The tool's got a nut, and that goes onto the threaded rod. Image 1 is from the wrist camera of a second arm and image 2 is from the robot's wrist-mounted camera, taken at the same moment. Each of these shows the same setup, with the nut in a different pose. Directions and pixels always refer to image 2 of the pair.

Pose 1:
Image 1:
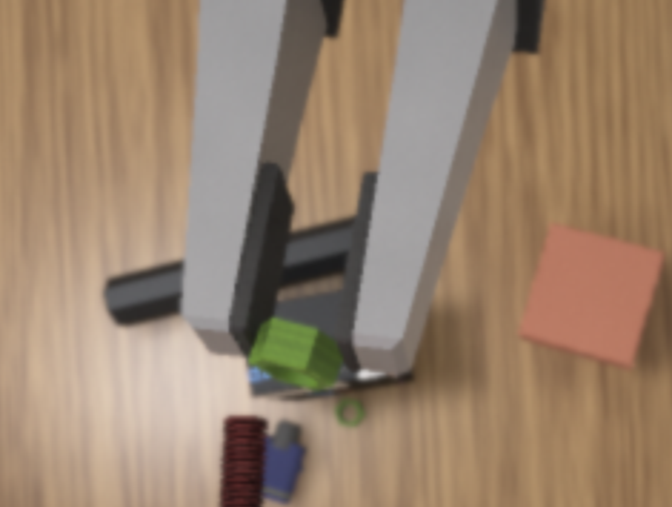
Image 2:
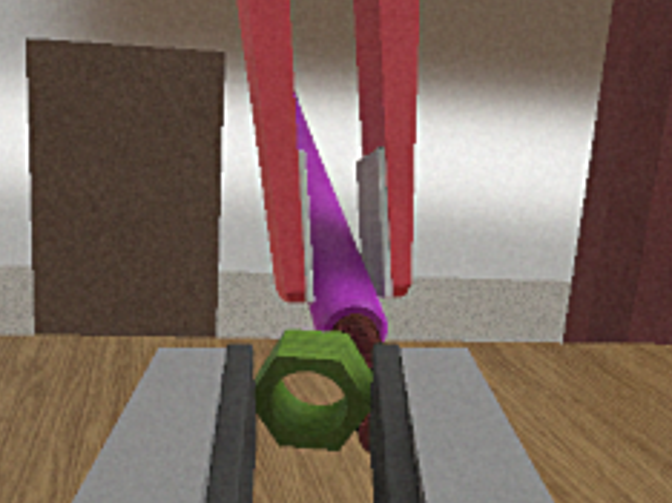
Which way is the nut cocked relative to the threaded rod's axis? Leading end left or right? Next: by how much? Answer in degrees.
right, 15 deg

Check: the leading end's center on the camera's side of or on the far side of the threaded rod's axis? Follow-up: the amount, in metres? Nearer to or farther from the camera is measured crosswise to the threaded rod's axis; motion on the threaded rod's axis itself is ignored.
camera's side, 0.011 m

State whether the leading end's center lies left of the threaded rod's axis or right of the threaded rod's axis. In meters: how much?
left, 0.005 m

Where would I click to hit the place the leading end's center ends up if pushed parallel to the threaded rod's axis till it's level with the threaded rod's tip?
(313, 358)

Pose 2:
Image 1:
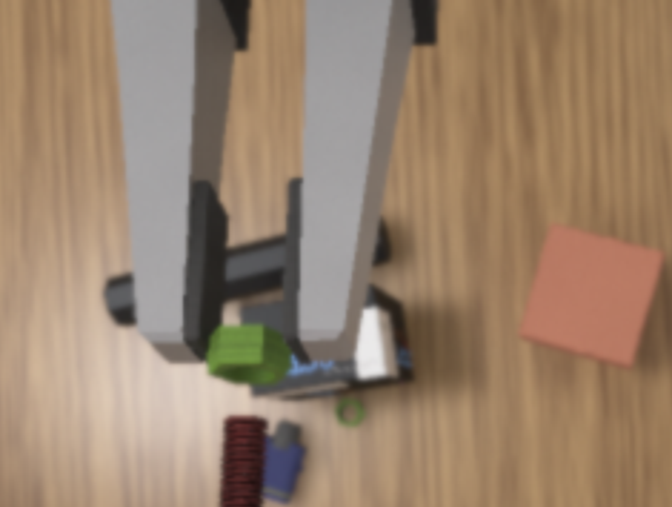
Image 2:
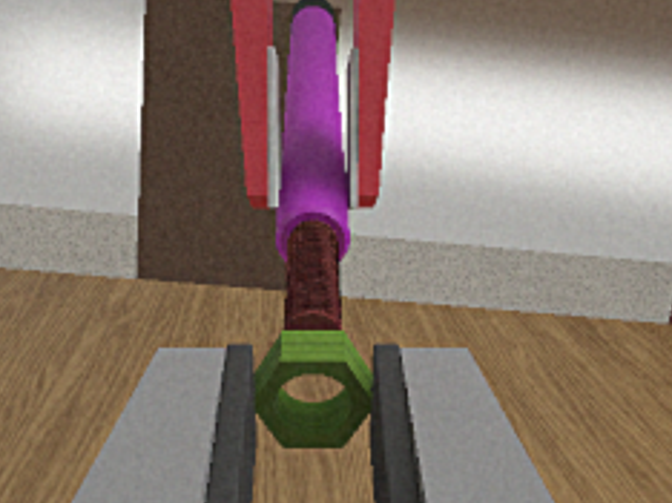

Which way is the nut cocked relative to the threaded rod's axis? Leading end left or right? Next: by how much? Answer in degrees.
0 deg

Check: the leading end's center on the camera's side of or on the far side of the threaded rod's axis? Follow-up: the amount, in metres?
0.000 m

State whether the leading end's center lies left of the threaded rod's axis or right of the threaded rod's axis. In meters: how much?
0.000 m

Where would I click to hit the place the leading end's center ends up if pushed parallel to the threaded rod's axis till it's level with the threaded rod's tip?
(313, 337)

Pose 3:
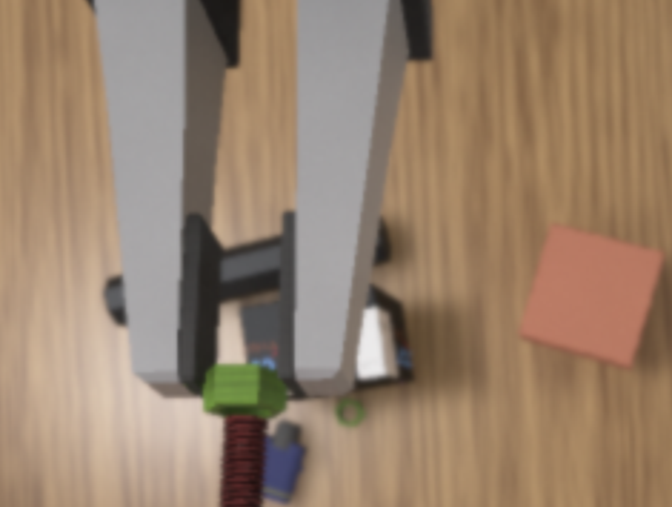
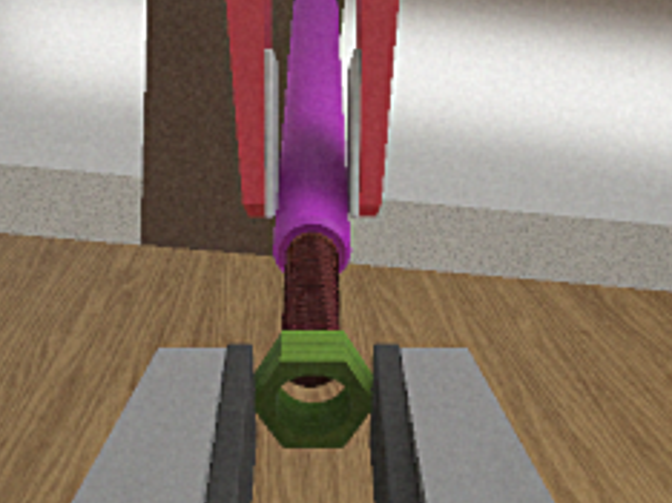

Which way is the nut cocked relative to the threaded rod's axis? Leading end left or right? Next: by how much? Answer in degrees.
0 deg

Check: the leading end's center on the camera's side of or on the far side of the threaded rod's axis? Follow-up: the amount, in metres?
0.000 m

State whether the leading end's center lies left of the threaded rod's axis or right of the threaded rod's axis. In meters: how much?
0.000 m

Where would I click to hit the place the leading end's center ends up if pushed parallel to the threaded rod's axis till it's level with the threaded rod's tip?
(313, 365)

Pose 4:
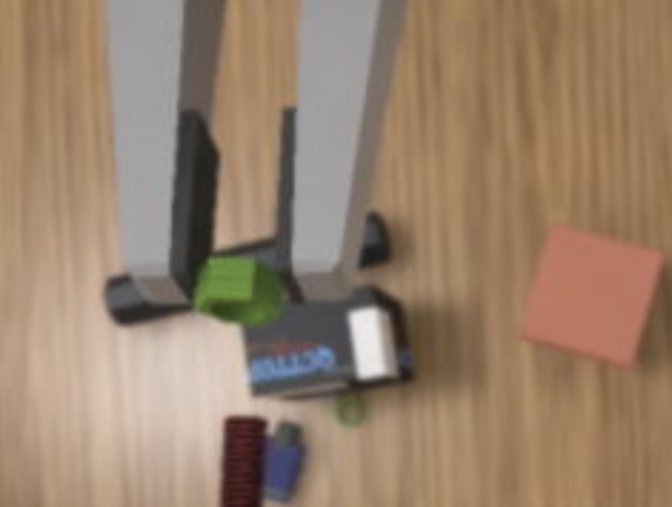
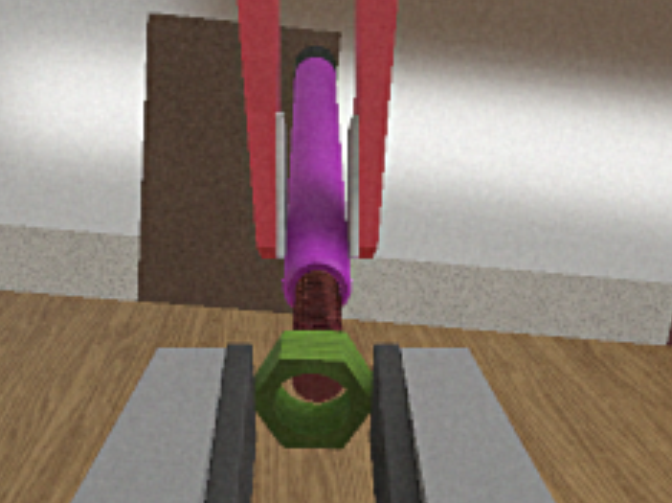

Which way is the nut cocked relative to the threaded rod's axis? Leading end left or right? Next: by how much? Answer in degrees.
right, 3 deg

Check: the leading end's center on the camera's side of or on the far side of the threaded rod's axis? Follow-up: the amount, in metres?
camera's side, 0.009 m

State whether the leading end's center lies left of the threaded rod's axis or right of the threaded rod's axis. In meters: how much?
0.000 m

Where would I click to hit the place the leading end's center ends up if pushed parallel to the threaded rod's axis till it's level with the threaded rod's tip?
(314, 311)

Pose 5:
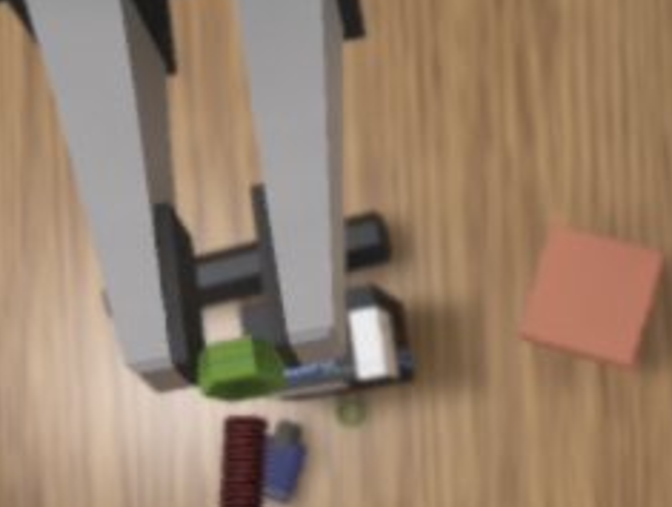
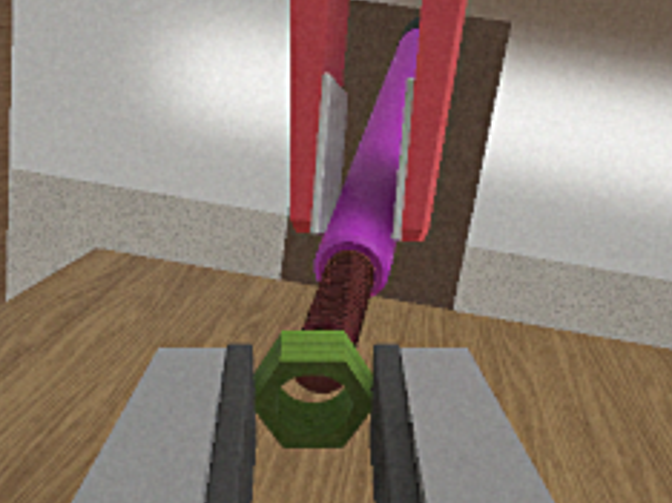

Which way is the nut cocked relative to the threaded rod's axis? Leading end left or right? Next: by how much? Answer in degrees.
left, 10 deg

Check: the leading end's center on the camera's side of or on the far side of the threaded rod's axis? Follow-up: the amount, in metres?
camera's side, 0.002 m

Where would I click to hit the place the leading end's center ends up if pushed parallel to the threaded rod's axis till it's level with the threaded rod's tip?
(319, 352)

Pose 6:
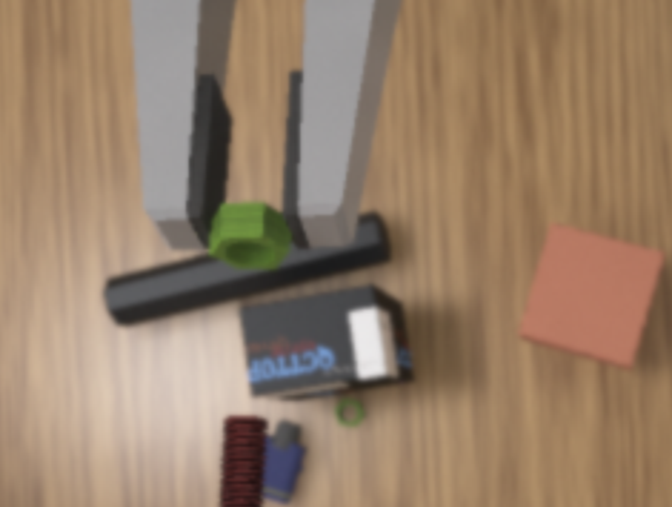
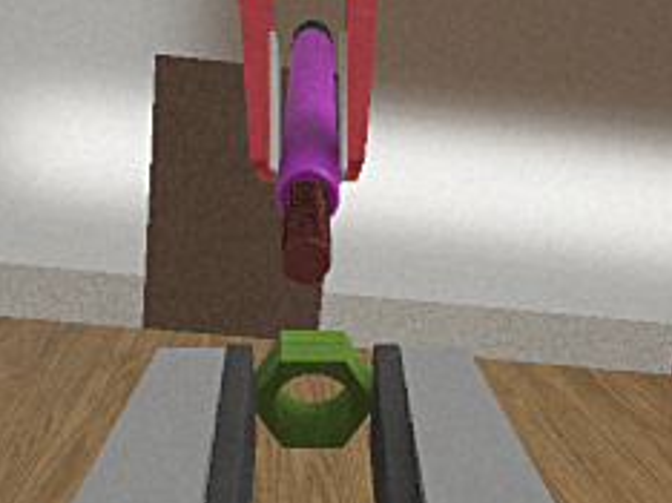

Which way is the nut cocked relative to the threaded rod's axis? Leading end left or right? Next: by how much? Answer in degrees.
0 deg

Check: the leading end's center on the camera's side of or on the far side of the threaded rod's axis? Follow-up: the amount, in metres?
far side, 0.001 m

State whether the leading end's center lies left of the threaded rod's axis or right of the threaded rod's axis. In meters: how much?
right, 0.001 m

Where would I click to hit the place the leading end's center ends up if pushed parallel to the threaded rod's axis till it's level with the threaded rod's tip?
(314, 267)
